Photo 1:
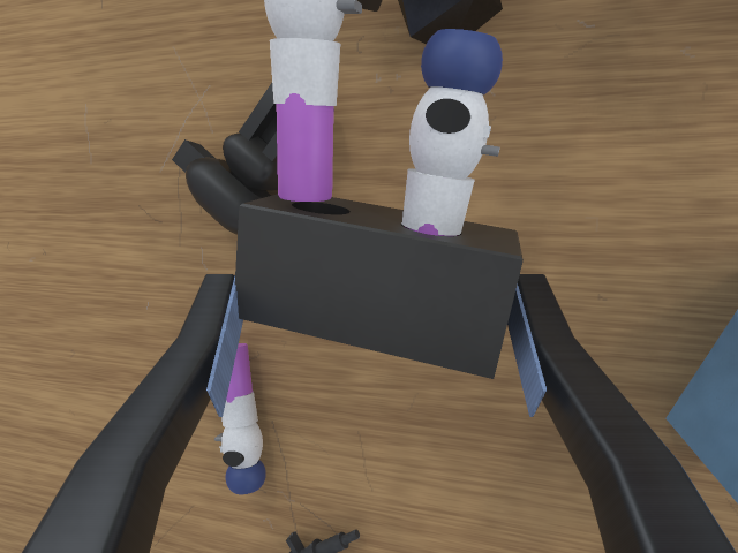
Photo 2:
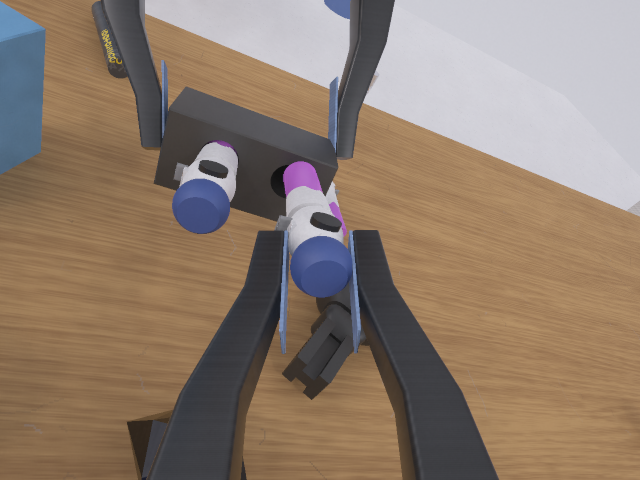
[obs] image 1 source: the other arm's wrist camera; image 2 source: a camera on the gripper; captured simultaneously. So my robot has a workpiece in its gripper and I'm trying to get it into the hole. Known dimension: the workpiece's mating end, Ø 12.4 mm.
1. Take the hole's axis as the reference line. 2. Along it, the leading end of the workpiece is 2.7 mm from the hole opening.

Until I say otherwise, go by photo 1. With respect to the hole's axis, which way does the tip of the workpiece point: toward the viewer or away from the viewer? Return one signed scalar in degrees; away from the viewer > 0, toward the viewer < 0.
+0.2
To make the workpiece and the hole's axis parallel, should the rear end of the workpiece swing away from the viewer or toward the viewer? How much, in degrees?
0.2° away
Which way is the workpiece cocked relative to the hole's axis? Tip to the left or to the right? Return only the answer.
right
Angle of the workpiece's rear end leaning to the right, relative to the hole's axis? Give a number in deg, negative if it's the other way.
-5.6
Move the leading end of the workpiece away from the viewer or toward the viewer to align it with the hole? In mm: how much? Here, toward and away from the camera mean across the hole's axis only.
4 mm away
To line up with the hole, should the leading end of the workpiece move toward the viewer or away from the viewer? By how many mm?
4 mm away
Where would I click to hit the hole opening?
(321, 207)
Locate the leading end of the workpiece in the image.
(305, 197)
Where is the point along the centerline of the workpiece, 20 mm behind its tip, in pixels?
(305, 105)
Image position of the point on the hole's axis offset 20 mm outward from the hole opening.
(330, 121)
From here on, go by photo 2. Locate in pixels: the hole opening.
(289, 182)
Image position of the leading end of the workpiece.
(299, 176)
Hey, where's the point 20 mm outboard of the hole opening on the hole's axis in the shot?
(288, 208)
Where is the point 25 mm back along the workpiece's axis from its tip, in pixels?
(307, 210)
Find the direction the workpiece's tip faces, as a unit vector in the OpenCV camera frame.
[-0.14, -0.56, 0.82]
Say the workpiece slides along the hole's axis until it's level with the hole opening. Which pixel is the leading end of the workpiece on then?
(299, 173)
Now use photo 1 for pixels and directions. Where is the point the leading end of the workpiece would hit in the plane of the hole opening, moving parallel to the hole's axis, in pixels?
(304, 208)
